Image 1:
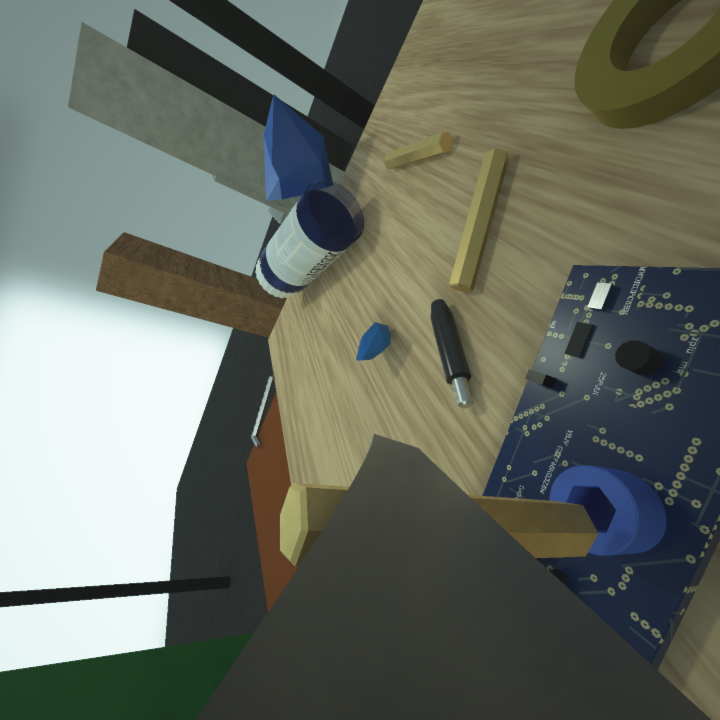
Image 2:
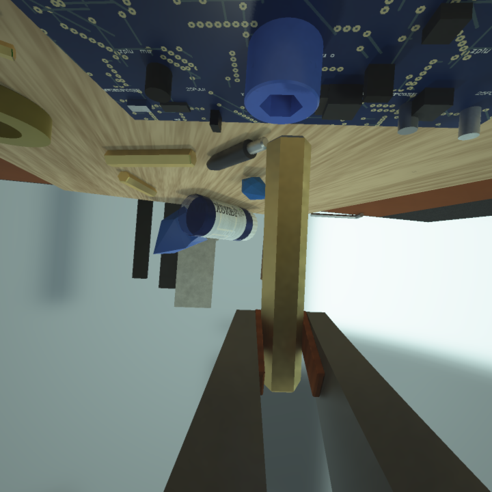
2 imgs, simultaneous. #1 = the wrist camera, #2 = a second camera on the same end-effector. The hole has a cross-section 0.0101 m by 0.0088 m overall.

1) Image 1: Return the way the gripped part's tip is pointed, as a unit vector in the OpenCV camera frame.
[0.88, 0.21, 0.43]

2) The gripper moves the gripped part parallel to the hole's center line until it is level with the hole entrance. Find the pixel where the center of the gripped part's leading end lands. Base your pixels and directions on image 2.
(292, 99)

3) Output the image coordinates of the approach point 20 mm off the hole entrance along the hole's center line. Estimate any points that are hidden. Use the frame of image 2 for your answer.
(274, 192)

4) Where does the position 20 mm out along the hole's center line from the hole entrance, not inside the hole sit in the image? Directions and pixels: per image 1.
(530, 505)

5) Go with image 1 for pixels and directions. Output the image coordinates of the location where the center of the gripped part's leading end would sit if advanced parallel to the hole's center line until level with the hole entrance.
(598, 527)

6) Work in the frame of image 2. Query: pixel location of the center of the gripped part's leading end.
(289, 141)

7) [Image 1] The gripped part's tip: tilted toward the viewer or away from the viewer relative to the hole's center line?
toward

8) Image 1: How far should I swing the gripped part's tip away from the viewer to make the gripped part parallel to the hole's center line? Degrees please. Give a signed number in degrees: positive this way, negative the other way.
5

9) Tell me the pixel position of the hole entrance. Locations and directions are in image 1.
(588, 508)

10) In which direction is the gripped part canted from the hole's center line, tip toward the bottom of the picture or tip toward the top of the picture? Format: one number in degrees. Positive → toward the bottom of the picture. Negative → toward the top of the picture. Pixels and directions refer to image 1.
1

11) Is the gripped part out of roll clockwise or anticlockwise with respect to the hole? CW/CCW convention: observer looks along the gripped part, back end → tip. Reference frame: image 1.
clockwise

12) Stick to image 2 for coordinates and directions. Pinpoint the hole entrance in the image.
(280, 106)

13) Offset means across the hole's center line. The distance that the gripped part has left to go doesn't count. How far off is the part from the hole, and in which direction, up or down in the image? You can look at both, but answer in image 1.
3.5 mm down

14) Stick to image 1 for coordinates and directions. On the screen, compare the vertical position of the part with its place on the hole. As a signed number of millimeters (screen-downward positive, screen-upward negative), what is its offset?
+3.5 mm

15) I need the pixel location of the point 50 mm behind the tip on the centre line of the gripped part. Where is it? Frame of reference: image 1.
(327, 522)

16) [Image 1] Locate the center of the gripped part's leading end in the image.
(572, 527)

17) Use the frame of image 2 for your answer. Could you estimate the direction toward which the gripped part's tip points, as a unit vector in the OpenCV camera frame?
[0.03, -1.00, -0.07]

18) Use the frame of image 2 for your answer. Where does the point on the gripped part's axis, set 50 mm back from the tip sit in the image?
(280, 361)

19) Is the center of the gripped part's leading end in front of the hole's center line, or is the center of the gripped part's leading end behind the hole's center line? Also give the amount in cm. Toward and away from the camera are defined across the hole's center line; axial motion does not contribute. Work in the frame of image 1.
in front, 0.11 cm

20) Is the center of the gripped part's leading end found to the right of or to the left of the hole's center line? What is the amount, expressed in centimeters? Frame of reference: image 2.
right, 0.24 cm

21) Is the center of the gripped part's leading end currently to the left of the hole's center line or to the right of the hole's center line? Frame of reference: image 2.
right

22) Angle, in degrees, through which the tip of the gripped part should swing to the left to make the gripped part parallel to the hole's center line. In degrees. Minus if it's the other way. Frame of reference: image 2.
-2

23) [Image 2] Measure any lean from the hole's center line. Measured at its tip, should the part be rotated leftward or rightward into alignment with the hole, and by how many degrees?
Rightward, 2°
